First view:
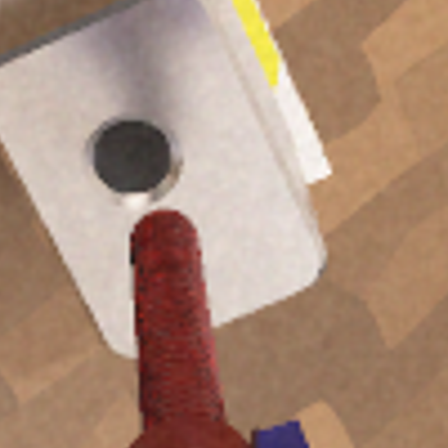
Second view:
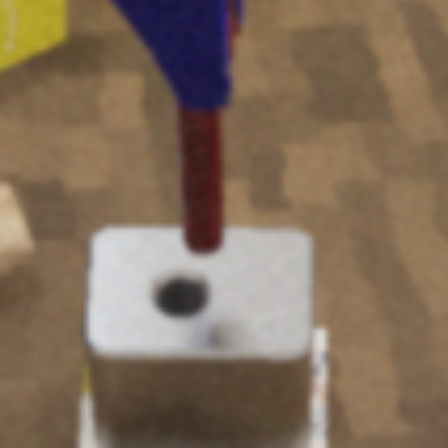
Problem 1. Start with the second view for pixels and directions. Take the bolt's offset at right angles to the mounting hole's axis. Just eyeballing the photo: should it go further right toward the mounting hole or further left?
It should go further left.

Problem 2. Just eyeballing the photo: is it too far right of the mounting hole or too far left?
It's too far right.

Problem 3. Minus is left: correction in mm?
-3.5 mm

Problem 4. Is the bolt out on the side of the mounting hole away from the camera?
Yes

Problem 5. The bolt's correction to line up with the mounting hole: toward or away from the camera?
Toward

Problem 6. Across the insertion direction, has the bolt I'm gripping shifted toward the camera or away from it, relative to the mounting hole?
It has shifted away from the camera.
